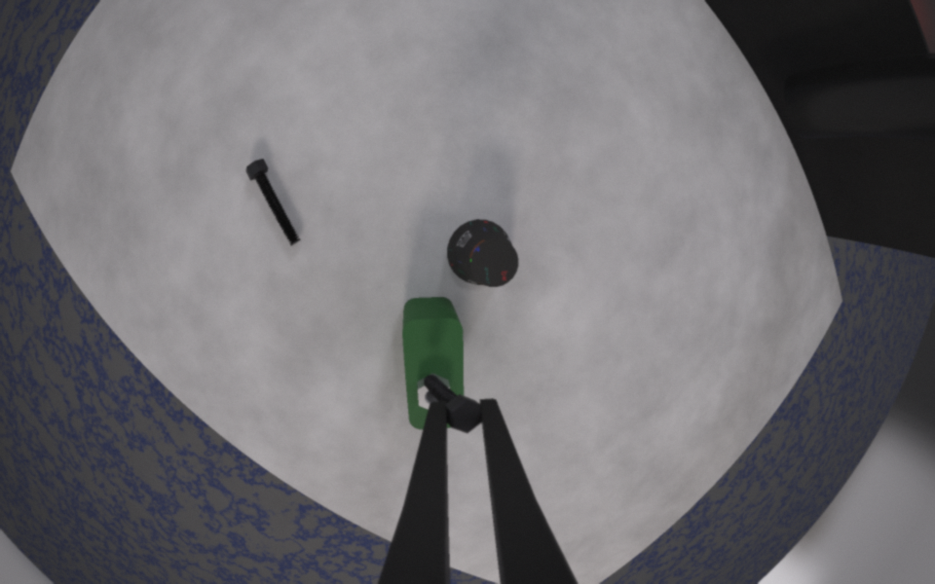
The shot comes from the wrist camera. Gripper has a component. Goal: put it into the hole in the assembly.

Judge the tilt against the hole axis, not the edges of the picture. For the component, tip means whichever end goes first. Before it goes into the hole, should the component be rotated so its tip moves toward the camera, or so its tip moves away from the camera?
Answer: It should be rotated so its tip moves toward the camera.
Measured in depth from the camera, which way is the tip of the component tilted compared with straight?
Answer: Away from the camera
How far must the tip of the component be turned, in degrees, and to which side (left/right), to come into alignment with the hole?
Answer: 11.8 degrees, right
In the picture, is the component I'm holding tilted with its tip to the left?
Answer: Yes
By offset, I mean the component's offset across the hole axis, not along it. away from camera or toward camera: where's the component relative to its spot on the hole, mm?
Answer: toward camera, 11.1 mm
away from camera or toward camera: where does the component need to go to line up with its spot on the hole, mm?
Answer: away from camera, 11.1 mm
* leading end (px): [430, 381]
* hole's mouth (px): [434, 396]
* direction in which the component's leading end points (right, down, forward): [-0.34, 0.02, 0.94]
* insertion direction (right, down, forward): [-0.16, -0.21, 0.97]
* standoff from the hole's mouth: 2.9 mm
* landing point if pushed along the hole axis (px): [430, 379]
